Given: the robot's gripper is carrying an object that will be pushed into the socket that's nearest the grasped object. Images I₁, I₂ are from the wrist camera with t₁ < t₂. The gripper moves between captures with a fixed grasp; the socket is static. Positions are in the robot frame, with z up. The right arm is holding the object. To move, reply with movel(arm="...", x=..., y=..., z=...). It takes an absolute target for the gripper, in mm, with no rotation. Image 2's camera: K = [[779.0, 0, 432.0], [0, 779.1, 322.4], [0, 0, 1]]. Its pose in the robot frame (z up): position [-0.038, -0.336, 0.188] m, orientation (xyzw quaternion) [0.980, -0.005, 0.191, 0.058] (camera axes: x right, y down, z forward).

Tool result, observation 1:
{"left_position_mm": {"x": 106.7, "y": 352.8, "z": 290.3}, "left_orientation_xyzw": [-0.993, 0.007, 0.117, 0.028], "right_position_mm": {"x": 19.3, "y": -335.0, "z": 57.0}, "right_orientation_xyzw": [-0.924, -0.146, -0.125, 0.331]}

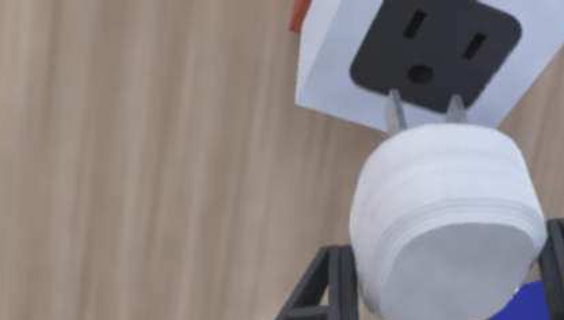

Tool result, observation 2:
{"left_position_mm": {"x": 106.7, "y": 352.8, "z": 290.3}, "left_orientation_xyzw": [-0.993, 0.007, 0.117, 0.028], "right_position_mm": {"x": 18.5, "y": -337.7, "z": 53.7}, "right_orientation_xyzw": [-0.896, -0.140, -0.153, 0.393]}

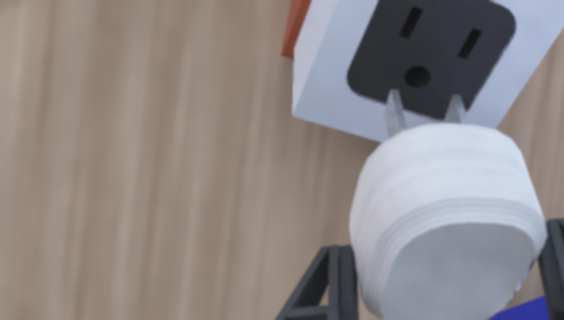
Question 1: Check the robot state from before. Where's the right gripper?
{"x": 18.5, "y": -337.7, "z": 53.7}
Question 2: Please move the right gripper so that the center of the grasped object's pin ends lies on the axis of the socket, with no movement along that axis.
movel(arm="right", x=19.2, y=-331.2, z=61.5)
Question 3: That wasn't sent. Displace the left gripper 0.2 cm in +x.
movel(arm="left", x=108.7, y=352.8, z=290.3)
